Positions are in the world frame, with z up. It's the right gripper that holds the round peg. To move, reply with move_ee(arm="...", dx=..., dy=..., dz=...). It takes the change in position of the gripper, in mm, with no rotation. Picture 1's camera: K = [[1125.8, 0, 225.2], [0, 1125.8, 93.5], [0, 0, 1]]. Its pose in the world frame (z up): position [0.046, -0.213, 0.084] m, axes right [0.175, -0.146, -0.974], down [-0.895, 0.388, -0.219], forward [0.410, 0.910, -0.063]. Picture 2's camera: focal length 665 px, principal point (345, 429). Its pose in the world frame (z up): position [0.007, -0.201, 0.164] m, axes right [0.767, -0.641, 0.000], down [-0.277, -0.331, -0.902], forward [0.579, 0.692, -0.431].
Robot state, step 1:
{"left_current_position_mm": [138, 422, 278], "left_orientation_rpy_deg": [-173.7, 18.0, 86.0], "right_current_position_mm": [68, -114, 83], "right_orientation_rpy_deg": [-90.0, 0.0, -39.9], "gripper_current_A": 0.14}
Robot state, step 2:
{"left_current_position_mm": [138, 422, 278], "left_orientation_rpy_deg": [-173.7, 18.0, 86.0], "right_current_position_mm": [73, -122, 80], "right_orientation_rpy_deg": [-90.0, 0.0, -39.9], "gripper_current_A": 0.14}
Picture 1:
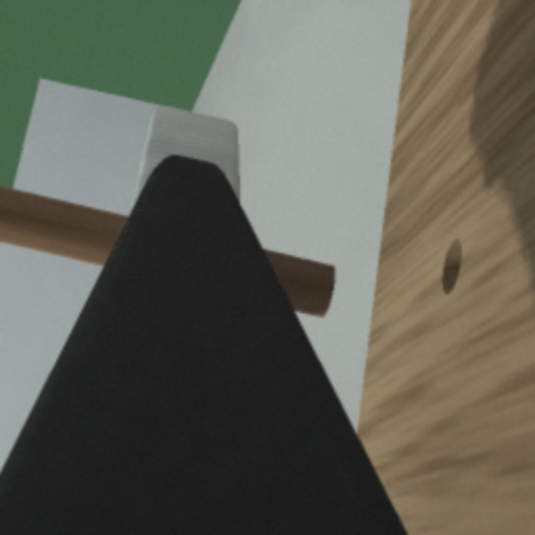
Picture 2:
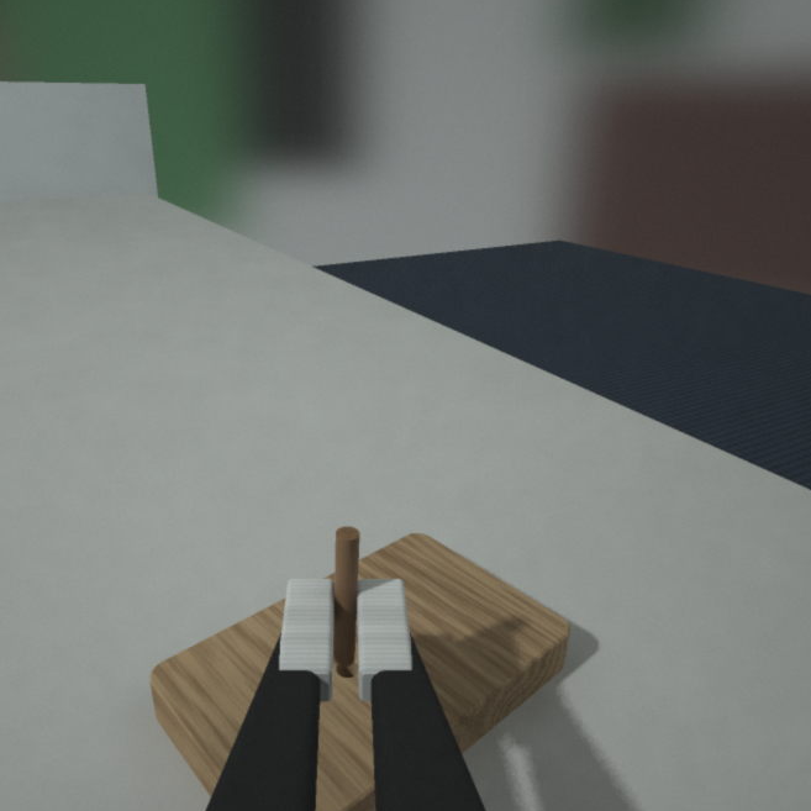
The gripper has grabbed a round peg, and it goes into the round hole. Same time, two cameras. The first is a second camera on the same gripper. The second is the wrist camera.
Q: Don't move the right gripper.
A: move_ee(arm="right", dx=0, dy=0, dz=0)
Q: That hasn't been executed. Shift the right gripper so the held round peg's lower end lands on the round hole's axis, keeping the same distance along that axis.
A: move_ee(arm="right", dx=6, dy=7, dz=0)
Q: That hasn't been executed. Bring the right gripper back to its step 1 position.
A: move_ee(arm="right", dx=-5, dy=8, dz=3)
